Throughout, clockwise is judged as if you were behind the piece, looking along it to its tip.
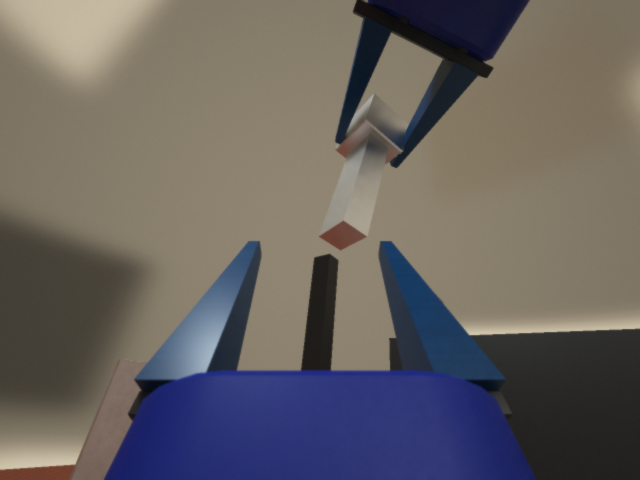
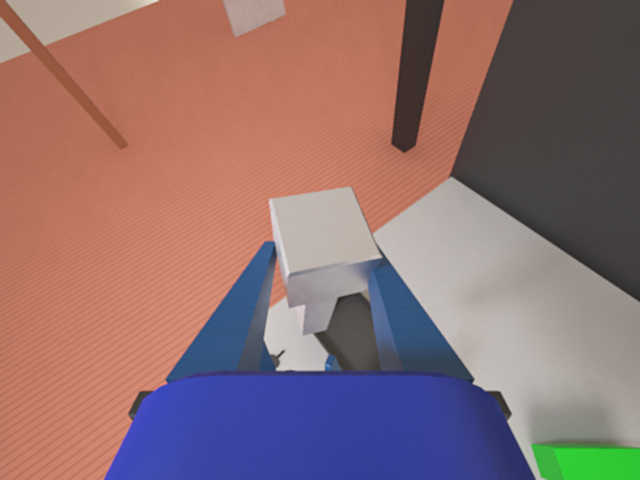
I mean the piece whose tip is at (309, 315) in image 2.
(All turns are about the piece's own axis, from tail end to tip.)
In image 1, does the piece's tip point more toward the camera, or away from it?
Toward

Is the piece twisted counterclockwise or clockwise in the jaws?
Counterclockwise

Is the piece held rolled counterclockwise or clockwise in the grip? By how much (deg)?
Counterclockwise, 15 degrees
